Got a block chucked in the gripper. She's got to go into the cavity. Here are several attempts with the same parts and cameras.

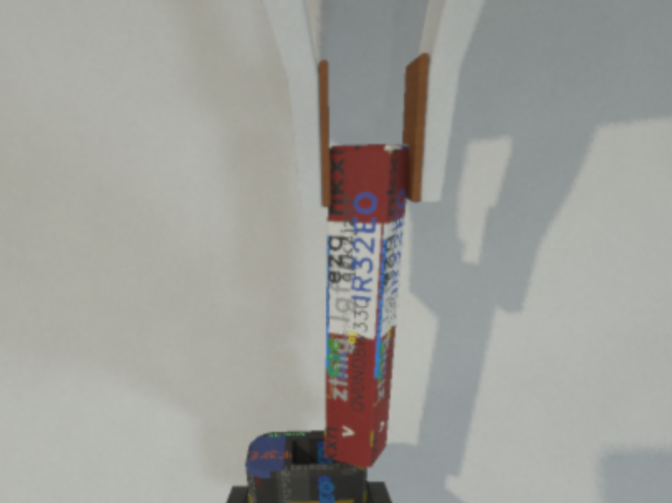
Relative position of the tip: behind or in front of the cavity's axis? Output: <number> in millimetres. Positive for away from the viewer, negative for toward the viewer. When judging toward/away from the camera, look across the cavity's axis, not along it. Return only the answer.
-4.4
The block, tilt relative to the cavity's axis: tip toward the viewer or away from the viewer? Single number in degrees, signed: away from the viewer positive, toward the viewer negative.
0.4
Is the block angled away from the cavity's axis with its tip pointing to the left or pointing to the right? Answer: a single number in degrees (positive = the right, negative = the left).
-1.9
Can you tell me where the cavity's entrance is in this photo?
(316, 450)

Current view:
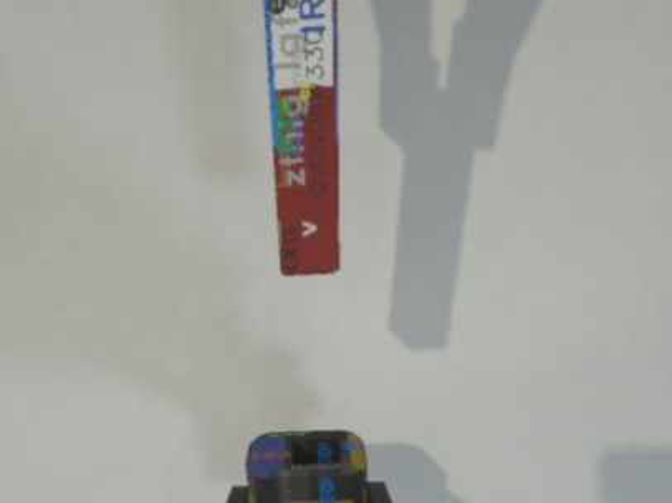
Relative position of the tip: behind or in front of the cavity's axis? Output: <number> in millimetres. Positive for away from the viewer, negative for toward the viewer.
0.0
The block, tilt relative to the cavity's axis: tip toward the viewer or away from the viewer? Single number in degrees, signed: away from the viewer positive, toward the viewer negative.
0.0
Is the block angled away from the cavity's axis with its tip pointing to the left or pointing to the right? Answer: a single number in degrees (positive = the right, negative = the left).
0.0
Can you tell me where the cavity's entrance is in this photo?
(316, 450)

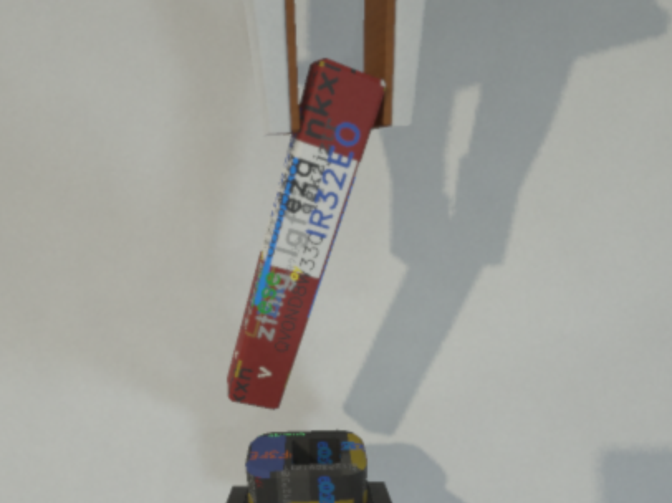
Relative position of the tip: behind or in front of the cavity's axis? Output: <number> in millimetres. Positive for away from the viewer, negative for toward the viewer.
-0.5
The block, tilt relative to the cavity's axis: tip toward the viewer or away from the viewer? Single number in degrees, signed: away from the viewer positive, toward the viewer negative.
2.8
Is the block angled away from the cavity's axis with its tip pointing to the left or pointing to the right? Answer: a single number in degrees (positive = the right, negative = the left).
-20.0
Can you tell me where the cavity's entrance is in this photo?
(316, 450)

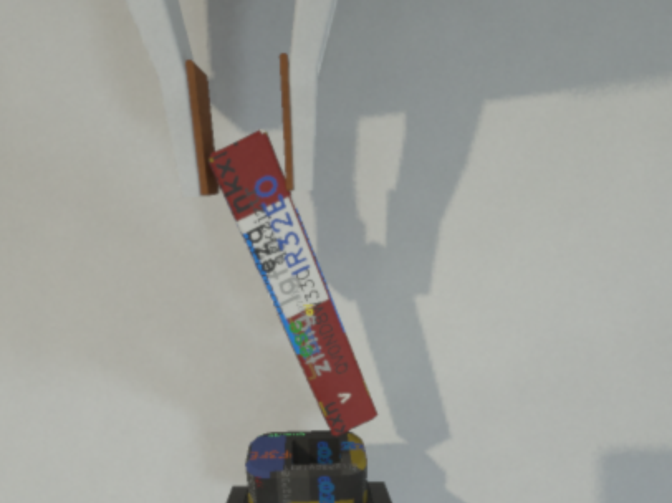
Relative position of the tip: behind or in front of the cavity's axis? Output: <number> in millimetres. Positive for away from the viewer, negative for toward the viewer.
4.9
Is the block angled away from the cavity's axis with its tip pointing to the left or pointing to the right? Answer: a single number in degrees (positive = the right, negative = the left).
20.2
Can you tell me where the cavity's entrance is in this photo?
(316, 450)

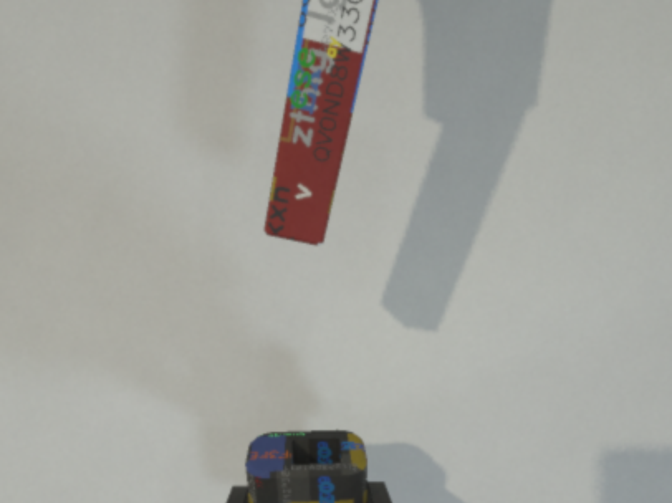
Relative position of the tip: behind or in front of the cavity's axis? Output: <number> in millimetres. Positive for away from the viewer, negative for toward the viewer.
0.5
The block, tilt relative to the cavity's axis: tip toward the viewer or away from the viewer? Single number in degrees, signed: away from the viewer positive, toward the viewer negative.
0.8
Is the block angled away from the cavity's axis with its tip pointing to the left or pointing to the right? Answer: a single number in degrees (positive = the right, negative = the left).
-14.7
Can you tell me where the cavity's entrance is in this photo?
(316, 450)

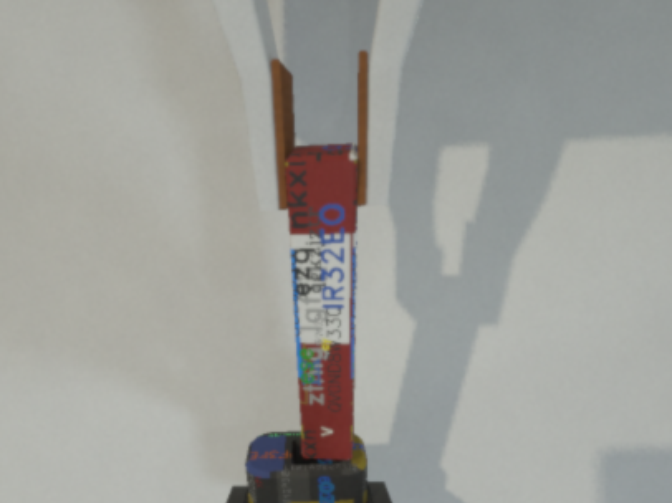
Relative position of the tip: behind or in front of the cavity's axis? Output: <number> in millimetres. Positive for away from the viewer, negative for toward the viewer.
-0.6
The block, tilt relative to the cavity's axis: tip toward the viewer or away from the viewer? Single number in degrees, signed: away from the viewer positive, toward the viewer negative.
8.3
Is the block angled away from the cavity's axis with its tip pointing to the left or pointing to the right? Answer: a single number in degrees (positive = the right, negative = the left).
0.0
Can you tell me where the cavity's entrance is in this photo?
(316, 450)

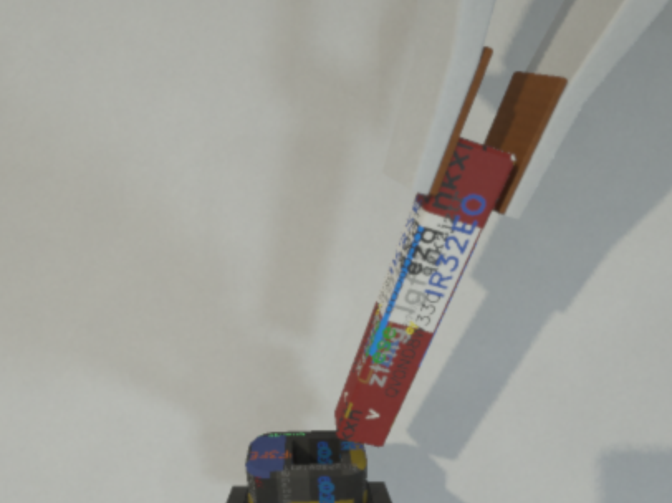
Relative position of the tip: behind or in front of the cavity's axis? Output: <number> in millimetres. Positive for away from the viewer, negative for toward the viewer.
3.3
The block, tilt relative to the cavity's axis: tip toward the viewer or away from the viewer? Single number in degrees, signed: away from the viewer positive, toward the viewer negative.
4.7
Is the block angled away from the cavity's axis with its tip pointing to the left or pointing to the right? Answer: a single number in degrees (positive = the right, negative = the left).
-18.5
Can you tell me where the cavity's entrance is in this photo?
(316, 450)

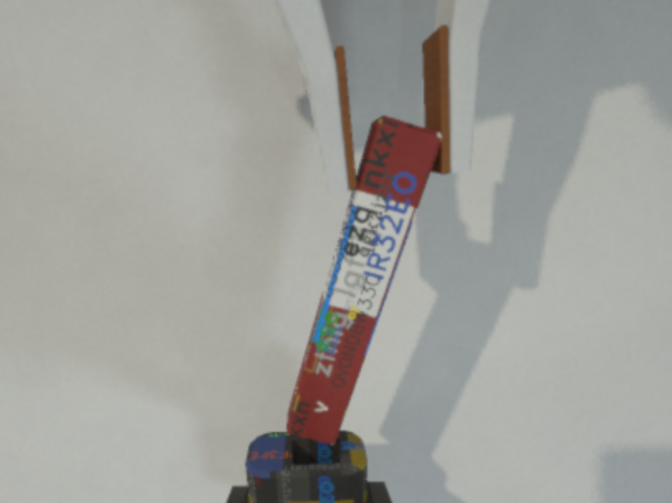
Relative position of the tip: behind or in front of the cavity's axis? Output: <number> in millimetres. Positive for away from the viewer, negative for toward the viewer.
-2.1
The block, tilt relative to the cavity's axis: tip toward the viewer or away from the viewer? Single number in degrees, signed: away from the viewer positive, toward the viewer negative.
-1.0
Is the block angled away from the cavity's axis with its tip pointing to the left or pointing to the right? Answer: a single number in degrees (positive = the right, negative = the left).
-17.9
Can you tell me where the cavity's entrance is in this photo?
(316, 450)
